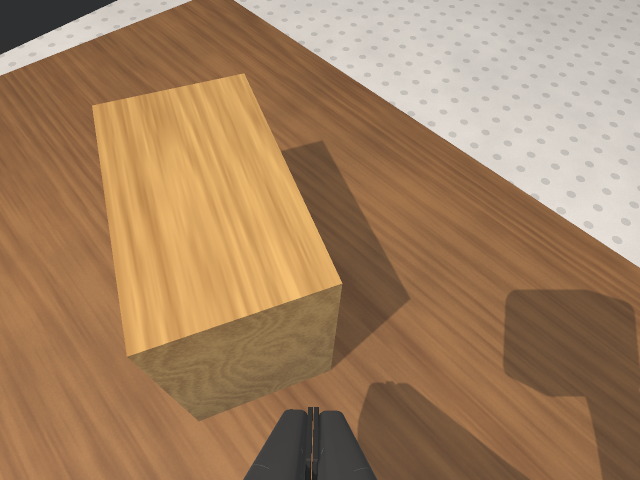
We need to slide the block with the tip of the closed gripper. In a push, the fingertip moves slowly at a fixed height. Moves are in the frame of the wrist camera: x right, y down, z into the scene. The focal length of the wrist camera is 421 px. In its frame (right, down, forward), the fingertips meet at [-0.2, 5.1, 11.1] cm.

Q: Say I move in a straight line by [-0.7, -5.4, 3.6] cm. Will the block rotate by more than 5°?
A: Yes.

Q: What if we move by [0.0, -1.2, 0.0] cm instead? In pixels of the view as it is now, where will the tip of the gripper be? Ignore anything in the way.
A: [312, 387]

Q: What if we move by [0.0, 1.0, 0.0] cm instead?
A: [312, 471]

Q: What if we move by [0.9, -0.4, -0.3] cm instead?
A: [346, 421]

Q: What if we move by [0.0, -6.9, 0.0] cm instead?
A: [312, 173]

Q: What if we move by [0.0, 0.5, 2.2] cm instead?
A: [313, 418]

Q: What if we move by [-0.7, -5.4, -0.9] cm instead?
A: [284, 228]
